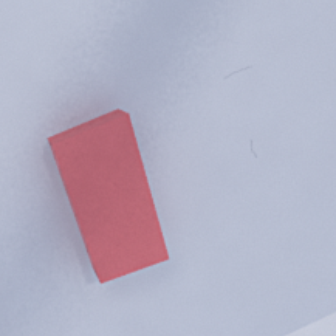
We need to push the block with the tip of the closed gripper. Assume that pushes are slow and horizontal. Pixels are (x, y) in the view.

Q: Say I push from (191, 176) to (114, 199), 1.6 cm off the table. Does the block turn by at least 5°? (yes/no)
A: no
